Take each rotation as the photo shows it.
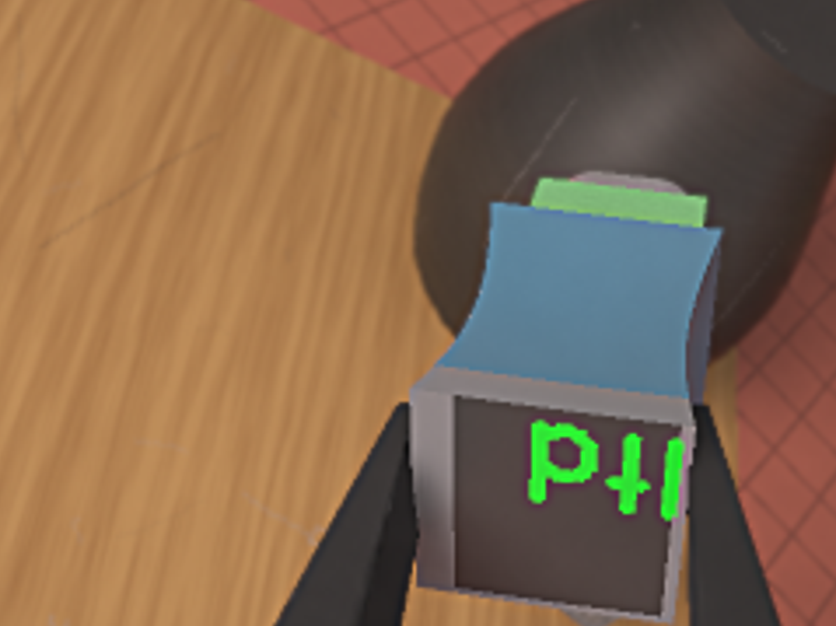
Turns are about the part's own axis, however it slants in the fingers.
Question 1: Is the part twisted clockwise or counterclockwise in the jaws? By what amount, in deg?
5 deg clockwise
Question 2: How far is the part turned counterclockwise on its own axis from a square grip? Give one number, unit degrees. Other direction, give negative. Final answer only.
-5
